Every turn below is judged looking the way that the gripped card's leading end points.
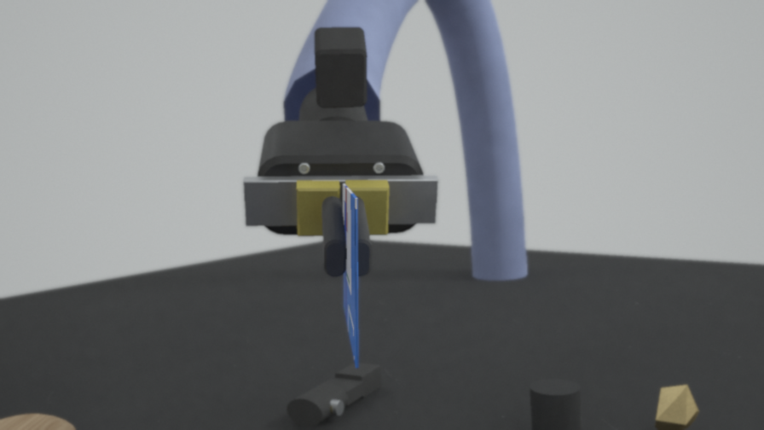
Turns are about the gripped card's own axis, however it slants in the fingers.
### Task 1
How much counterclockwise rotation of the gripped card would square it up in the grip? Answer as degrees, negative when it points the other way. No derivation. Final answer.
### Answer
0
